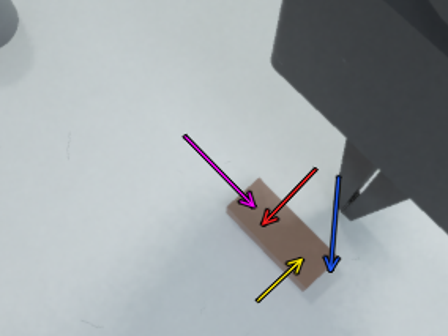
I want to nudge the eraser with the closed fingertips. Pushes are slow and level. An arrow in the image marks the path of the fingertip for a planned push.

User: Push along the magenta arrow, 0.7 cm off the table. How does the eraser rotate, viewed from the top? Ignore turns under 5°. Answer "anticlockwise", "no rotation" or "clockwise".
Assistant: no rotation
